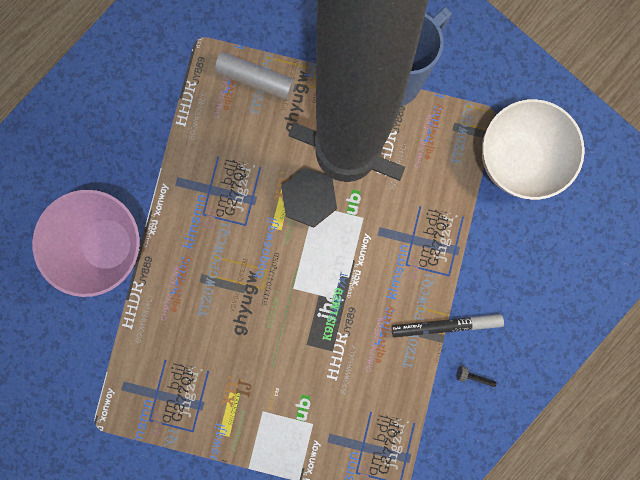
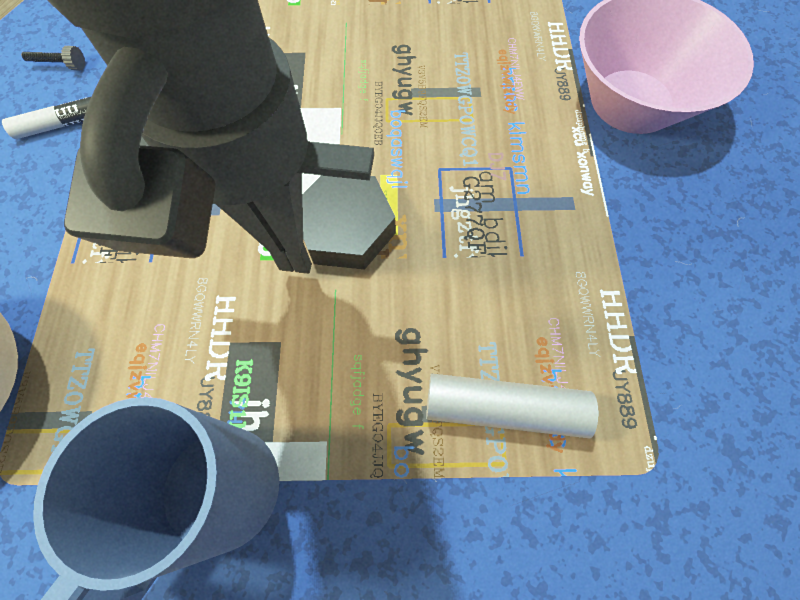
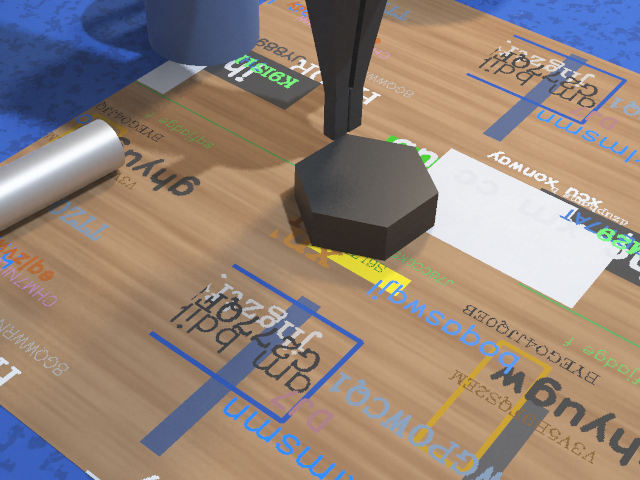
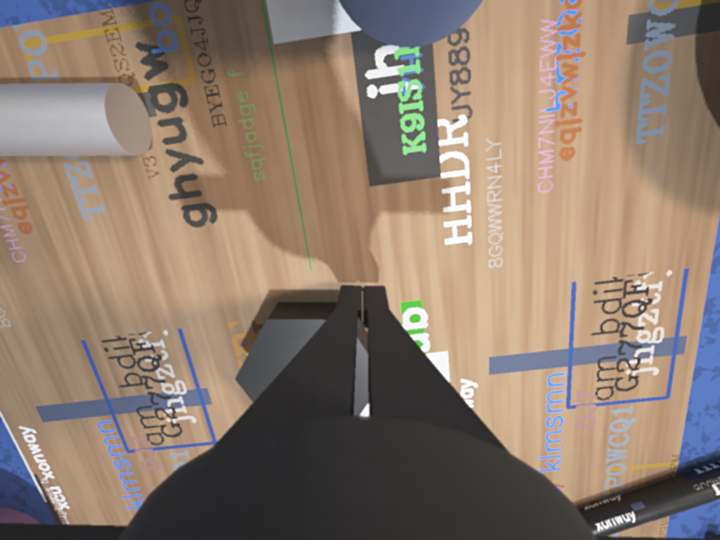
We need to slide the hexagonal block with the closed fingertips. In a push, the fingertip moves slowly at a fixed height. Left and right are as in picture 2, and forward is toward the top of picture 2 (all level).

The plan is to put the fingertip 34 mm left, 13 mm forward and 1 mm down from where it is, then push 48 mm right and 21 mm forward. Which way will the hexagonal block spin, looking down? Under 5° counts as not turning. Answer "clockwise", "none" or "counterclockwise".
none
